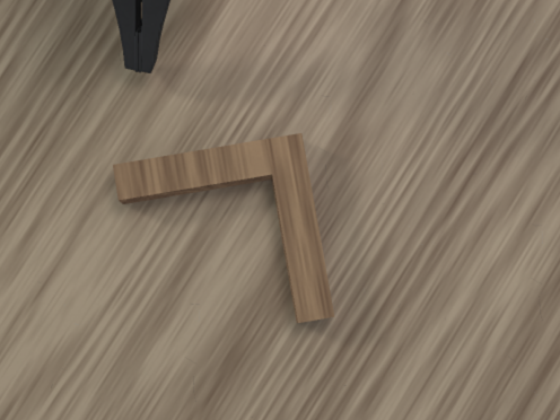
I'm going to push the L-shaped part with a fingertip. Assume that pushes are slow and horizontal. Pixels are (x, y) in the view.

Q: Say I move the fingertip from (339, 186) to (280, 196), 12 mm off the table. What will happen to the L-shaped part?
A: It slides along with almost no turn.
